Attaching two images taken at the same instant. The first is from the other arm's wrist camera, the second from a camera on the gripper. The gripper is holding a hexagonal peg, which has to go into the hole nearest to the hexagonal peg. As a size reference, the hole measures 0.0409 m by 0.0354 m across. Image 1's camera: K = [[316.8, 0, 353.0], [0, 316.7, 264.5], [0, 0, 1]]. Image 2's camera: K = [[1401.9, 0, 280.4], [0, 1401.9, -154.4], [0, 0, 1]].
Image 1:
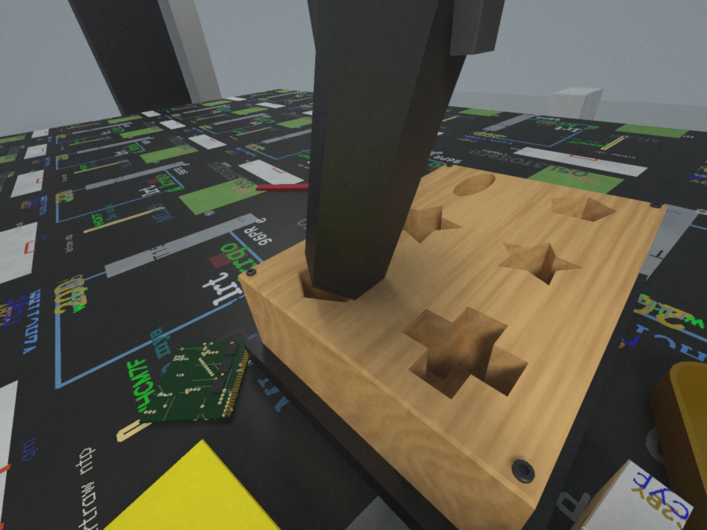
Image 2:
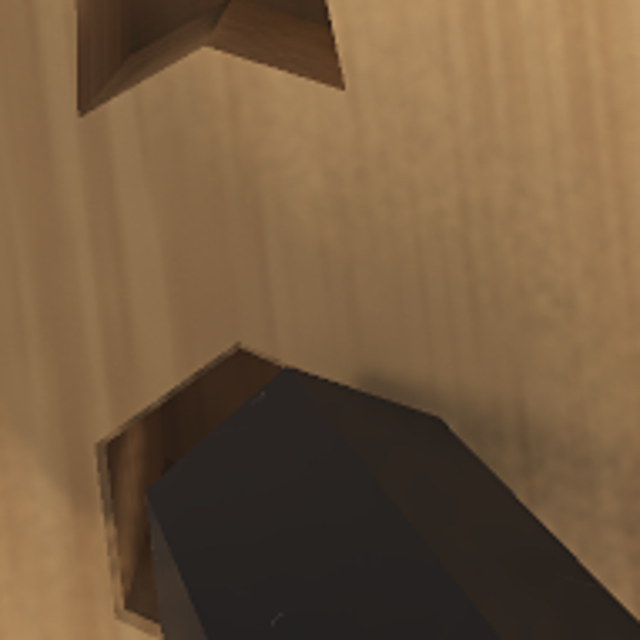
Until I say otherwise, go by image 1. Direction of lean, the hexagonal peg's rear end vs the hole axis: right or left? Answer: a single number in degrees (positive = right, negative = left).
11
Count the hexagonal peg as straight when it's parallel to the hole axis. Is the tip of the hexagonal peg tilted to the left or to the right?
The tip is tilted to the left.
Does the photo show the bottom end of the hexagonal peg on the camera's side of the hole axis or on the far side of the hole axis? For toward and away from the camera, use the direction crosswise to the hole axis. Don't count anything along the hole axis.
Camera's side
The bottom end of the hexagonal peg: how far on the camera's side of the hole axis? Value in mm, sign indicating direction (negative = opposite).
4
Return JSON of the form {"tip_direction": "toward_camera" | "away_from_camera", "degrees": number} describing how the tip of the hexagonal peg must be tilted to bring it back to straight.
{"tip_direction": "toward_camera", "degrees": 15}
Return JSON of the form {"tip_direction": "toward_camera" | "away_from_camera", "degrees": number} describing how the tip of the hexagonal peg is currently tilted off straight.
{"tip_direction": "away_from_camera", "degrees": 15}
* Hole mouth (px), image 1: (335, 275)
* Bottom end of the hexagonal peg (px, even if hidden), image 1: (344, 267)
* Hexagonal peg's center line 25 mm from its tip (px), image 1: (351, 230)
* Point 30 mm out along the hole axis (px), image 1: (328, 223)
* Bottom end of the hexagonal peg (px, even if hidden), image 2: (303, 534)
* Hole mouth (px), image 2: (258, 518)
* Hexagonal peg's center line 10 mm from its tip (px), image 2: (330, 579)
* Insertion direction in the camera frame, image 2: [0.05, -0.04, 1.00]
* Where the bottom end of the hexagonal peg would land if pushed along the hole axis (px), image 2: (305, 503)
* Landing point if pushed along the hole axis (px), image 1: (345, 278)
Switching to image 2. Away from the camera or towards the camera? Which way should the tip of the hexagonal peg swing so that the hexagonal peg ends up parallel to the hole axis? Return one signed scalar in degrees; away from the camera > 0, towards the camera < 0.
-3
